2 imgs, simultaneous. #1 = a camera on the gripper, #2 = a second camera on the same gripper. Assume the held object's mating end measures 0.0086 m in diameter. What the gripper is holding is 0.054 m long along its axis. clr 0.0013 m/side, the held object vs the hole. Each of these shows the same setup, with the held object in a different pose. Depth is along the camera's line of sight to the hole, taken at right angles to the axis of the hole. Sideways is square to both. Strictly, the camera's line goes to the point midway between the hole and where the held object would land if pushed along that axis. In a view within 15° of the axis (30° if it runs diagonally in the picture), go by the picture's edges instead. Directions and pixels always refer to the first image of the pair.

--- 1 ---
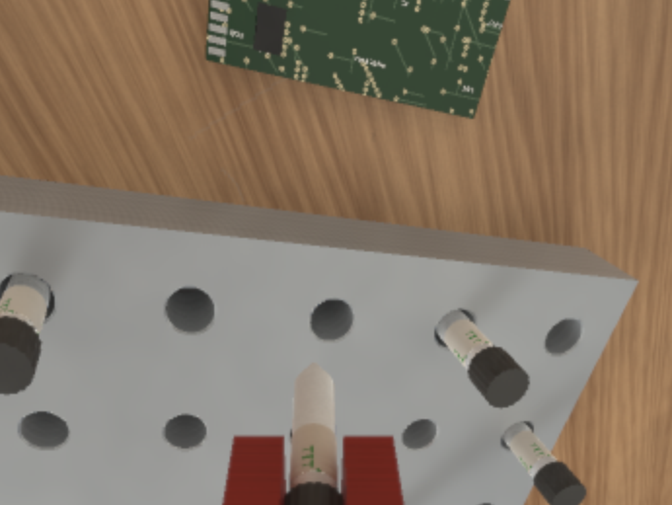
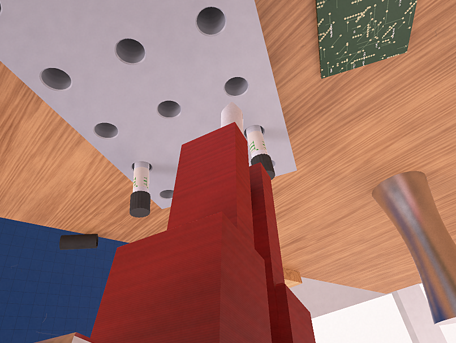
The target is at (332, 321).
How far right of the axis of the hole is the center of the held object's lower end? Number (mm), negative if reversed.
-8.7
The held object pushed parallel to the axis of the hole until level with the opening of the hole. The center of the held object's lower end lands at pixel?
(297, 328)

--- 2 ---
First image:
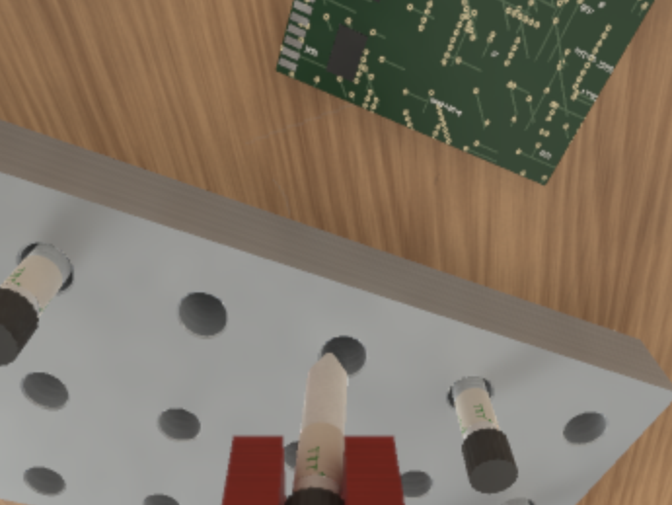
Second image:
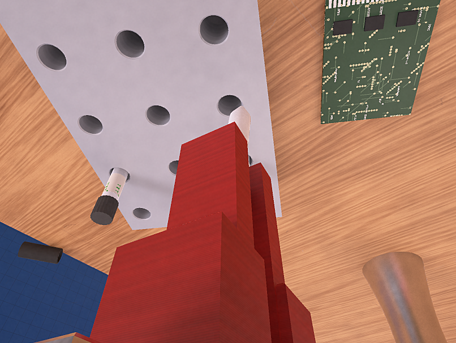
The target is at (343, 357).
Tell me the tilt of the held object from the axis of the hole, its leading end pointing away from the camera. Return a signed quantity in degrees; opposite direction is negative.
-3.2
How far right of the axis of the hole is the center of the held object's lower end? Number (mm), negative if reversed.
-3.3
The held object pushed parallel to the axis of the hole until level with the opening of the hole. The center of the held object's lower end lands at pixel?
(329, 328)

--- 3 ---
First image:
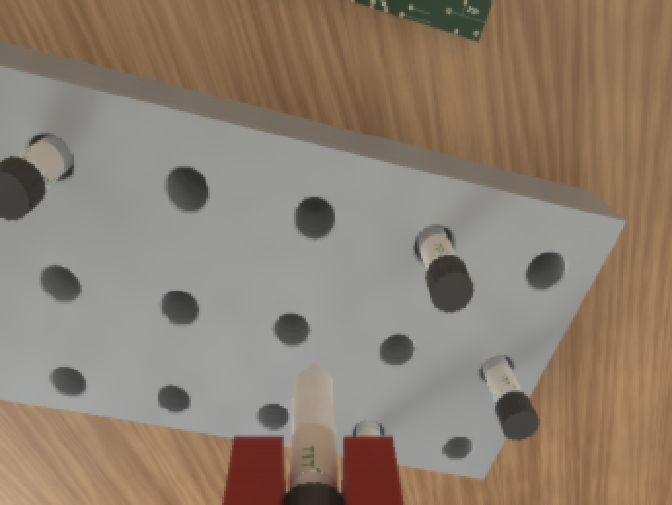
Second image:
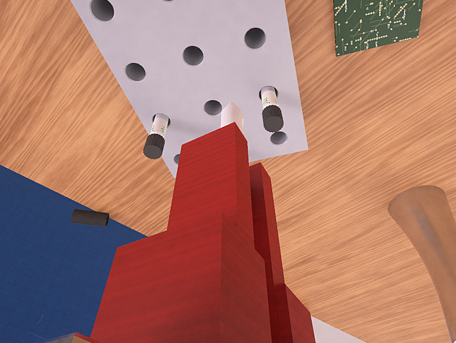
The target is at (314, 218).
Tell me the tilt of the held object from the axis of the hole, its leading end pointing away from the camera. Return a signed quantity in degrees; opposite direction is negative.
0.0
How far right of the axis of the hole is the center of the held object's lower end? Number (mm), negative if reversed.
-0.1
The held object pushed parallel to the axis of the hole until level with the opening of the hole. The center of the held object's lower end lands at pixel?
(314, 269)

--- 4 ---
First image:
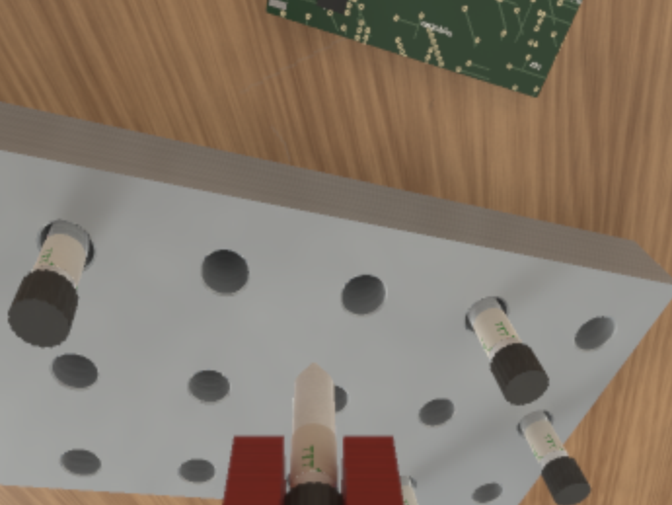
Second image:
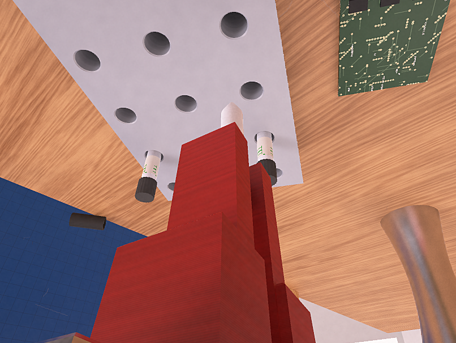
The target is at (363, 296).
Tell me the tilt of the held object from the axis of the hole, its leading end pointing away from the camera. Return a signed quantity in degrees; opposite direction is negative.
+6.8
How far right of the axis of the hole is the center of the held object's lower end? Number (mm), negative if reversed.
-15.6
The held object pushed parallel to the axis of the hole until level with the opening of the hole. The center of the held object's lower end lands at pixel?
(303, 307)

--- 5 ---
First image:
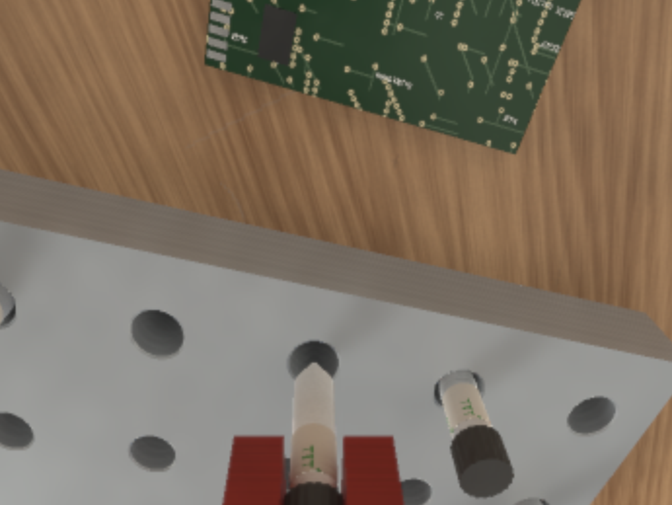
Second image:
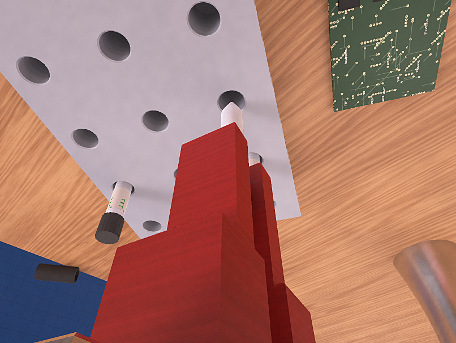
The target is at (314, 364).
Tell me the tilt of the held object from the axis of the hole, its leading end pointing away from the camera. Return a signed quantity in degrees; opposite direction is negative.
0.0
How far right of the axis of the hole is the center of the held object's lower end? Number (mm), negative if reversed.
0.0
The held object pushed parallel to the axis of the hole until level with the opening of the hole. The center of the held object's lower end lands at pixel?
(314, 364)
